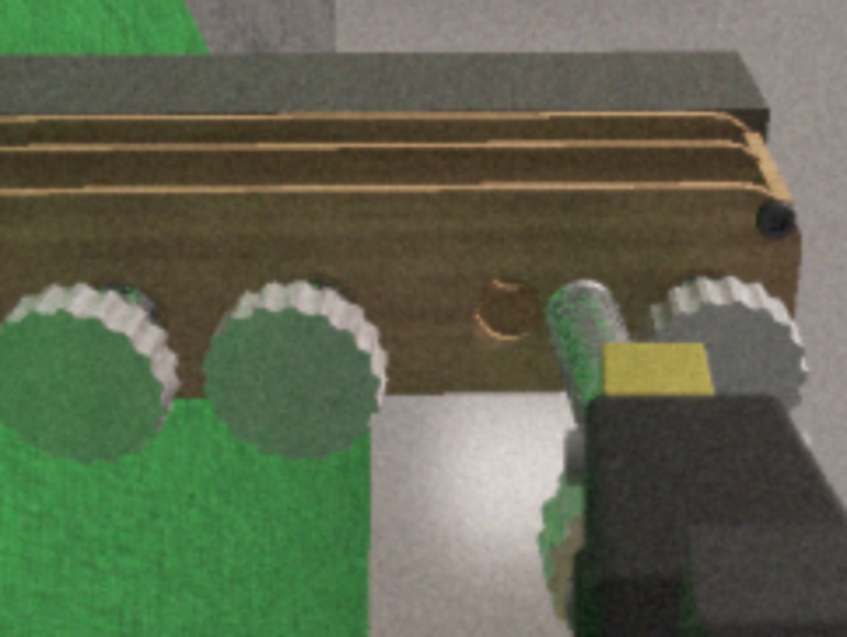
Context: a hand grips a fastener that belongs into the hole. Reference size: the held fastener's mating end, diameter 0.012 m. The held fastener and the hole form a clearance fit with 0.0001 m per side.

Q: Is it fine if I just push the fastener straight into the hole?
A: Not yet. Tilt the fastener's rear end 7° left, pivoting on its tip. Move the fastener 12.3 mm left and 9.0 mm away from the camera. Then slide it straight in.
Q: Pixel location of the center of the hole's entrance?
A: (509, 312)
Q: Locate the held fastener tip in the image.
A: (580, 312)
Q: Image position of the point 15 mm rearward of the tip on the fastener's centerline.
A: (595, 356)
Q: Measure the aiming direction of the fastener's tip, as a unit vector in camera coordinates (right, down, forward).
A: [-0.15, -0.59, 0.79]
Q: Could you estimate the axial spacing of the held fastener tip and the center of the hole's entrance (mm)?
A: 19.6 mm
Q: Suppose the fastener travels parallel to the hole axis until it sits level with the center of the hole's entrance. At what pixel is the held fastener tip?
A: (576, 264)
